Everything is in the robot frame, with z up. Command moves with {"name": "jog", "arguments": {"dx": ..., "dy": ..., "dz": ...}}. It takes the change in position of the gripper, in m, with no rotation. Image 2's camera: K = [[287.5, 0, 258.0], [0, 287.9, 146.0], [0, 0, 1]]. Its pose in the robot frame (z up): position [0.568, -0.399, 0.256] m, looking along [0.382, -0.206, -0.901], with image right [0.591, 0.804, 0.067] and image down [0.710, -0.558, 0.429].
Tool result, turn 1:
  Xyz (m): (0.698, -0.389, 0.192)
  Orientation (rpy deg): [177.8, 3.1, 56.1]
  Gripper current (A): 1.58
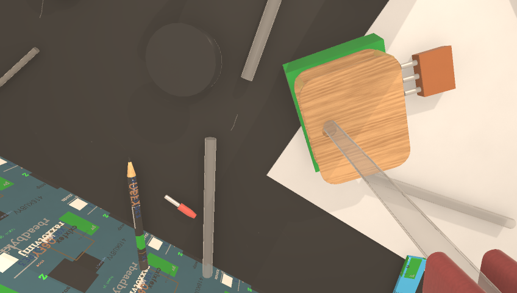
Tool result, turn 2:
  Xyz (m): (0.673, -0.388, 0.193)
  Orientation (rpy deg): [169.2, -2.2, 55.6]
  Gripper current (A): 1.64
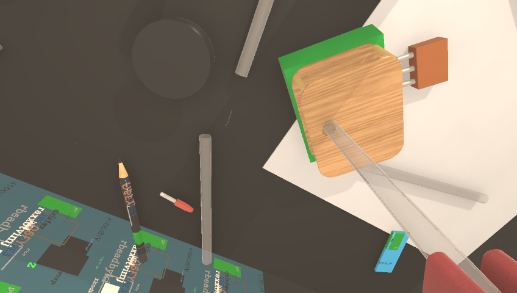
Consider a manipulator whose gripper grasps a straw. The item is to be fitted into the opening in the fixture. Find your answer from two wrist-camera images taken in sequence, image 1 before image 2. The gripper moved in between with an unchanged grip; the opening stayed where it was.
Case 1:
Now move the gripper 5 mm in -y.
{"name": "jog", "arguments": {"dx": 0.000, "dy": -0.005, "dz": 0.000}}
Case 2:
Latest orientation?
[169.2, -2.2, 55.6]
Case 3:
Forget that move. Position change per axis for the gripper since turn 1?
(-0.025, 0.001, 0.001)
